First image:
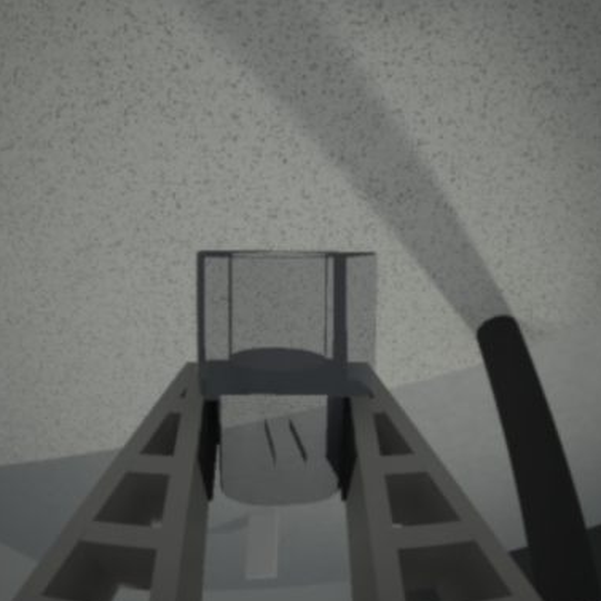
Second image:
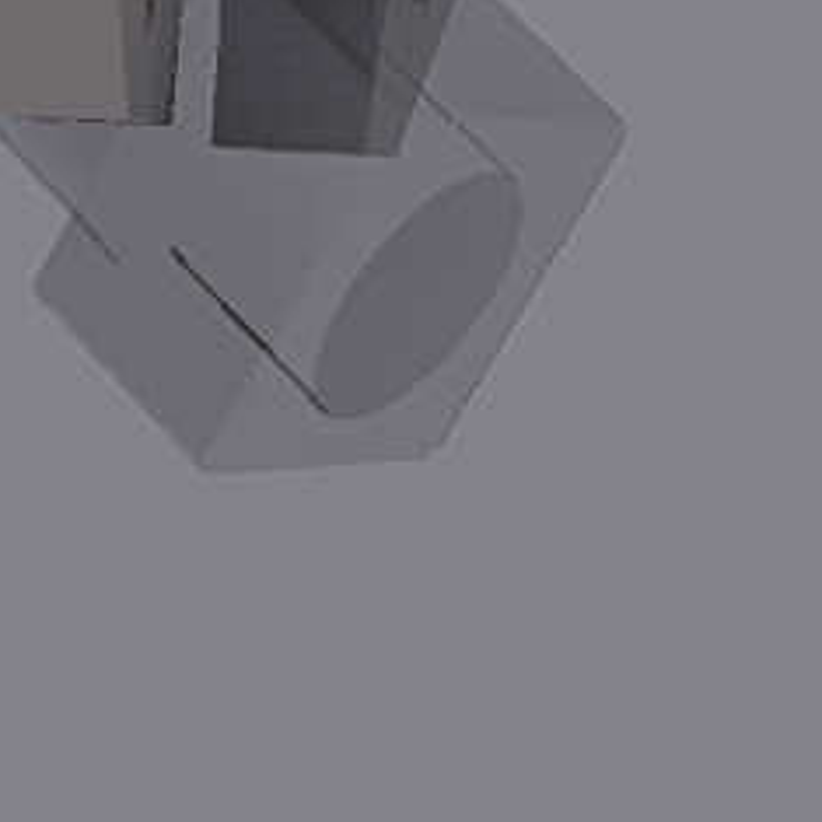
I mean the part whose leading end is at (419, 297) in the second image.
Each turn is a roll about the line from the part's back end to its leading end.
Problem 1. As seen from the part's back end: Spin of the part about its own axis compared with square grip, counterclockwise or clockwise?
Clockwise
